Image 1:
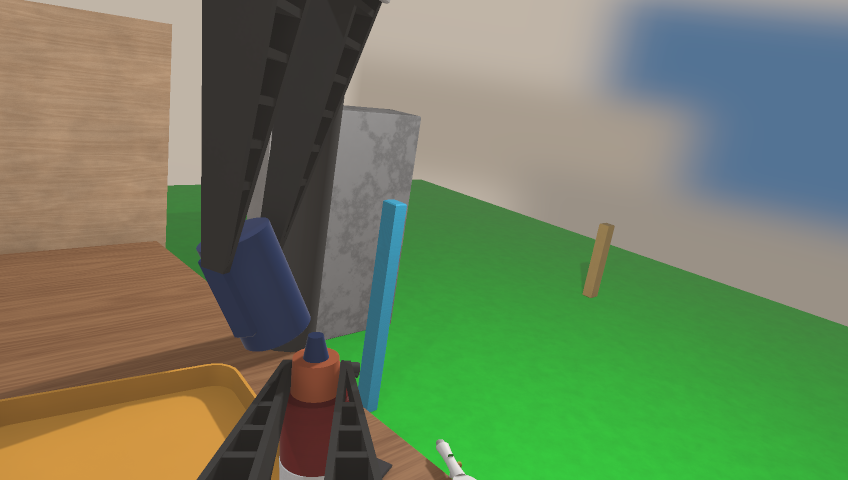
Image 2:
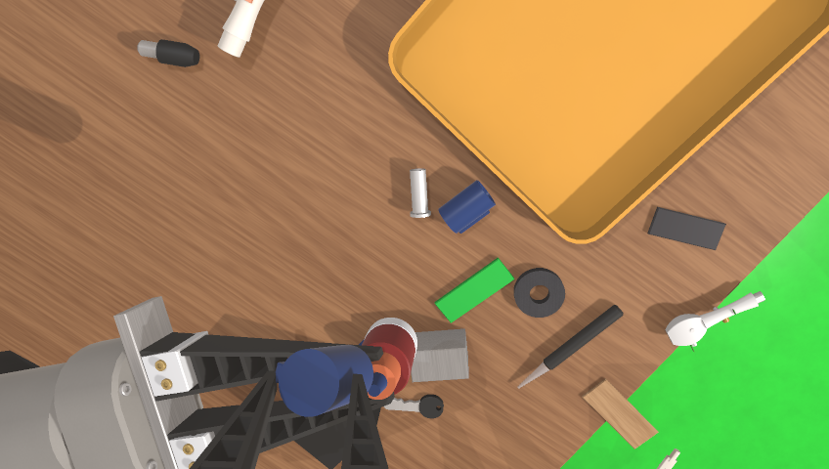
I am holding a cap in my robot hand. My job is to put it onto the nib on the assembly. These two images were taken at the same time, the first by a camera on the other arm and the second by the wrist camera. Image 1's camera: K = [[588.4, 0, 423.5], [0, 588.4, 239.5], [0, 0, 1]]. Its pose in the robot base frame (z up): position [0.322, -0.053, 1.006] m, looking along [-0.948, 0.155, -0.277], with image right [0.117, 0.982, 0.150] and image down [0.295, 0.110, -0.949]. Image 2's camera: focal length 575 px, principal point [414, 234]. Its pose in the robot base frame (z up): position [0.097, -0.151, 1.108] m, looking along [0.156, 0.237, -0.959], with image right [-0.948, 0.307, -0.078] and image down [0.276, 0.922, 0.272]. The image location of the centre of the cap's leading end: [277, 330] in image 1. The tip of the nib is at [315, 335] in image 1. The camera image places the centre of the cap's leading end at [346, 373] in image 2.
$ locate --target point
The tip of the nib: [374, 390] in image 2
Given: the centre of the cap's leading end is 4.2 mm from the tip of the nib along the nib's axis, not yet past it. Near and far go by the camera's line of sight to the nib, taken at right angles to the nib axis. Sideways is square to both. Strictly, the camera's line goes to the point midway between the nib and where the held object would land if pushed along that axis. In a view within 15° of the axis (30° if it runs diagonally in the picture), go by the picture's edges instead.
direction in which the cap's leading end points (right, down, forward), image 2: [0.26, 0.14, 0.96]
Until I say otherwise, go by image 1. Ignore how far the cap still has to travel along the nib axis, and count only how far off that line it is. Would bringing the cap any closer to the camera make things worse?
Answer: Yes
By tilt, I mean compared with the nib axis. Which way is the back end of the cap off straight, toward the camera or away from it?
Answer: Toward the camera, by 3°.
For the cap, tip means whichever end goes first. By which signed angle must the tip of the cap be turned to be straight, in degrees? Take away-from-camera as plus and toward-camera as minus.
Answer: -3°
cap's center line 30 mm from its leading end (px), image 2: [310, 382]
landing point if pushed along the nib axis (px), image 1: [277, 344]
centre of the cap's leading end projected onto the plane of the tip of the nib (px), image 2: [349, 368]
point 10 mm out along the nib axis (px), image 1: [315, 303]
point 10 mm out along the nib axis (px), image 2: [369, 403]
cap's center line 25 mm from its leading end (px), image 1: [242, 254]
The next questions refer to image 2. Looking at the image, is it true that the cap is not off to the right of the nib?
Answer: Yes
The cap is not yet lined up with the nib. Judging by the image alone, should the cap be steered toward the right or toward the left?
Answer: Toward the right
